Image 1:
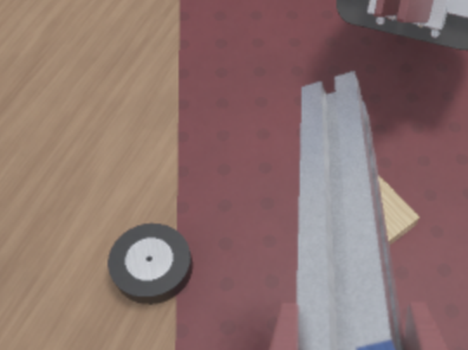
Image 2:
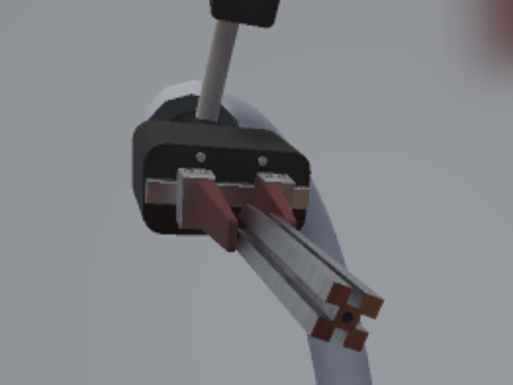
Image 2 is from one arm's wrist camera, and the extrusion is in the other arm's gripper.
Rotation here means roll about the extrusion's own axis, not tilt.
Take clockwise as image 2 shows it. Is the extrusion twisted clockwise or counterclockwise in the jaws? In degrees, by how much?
clockwise, 19°

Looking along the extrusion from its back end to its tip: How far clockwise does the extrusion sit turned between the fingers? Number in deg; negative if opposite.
-19

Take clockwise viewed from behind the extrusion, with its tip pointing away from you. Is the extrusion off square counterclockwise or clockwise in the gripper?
counterclockwise

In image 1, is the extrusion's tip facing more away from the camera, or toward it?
away
